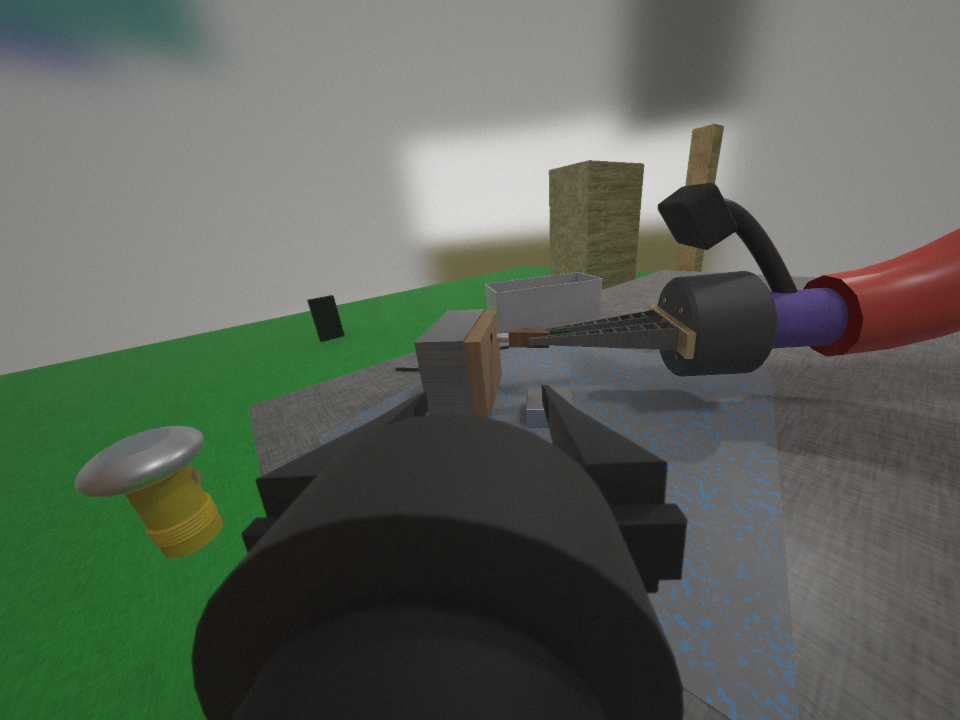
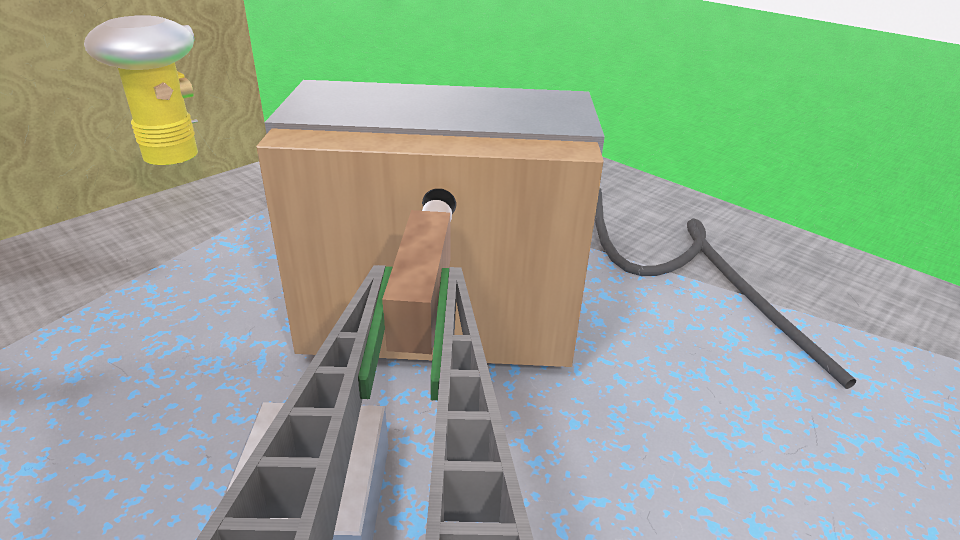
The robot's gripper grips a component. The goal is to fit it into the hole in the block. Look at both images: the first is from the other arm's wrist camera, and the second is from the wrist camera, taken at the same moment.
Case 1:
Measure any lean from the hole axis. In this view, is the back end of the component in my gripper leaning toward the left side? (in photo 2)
Yes

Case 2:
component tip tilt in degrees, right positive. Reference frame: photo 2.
2

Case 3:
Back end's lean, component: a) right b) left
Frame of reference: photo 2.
b

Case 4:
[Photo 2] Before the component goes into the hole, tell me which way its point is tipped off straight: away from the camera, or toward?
Toward

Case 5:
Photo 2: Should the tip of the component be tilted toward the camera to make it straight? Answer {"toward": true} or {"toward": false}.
{"toward": false}

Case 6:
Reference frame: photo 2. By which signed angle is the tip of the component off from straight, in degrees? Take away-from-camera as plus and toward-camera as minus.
-2°
